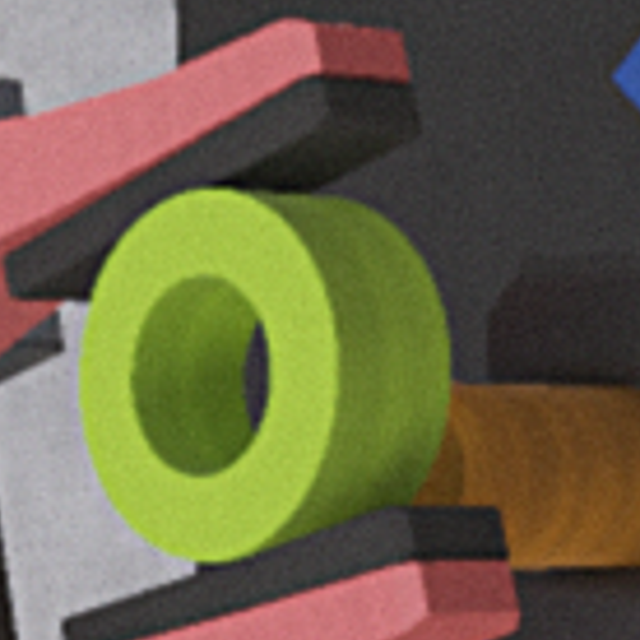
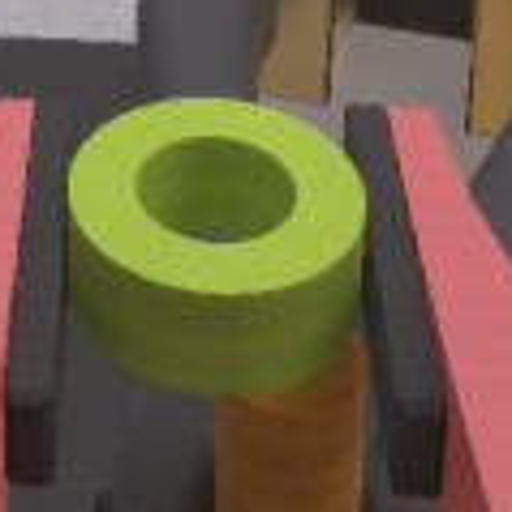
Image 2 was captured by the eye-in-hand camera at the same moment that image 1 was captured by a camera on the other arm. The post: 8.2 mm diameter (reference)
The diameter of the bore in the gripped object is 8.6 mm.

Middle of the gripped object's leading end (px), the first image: (313, 378)
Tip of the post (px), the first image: (404, 475)
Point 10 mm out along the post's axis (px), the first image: (222, 474)
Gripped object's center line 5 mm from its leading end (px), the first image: (224, 376)
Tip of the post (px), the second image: (291, 346)
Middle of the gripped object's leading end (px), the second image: (212, 287)
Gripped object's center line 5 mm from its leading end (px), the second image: (214, 210)
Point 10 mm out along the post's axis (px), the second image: (296, 196)
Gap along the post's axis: 4.0 mm
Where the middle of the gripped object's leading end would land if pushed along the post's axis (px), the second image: (211, 345)
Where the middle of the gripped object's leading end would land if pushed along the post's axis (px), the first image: (384, 379)

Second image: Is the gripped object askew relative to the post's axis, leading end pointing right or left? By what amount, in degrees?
0.9° left

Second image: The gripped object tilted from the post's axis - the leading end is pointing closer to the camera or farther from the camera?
Closer

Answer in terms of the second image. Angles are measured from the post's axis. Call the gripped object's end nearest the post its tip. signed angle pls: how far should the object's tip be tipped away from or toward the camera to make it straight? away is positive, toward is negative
+1.7°

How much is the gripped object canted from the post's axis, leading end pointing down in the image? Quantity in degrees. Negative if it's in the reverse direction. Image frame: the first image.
-0.5

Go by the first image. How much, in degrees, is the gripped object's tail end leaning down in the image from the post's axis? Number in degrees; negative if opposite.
+0.5
